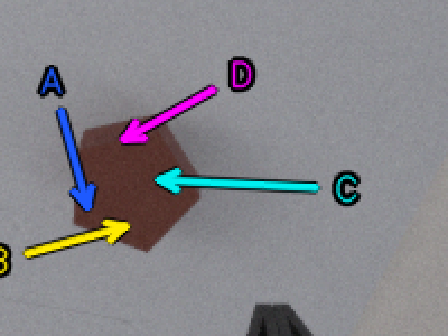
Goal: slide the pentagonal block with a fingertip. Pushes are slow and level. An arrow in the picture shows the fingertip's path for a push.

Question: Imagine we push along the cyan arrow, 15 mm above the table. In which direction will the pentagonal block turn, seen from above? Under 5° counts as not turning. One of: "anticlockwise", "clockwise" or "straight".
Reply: straight
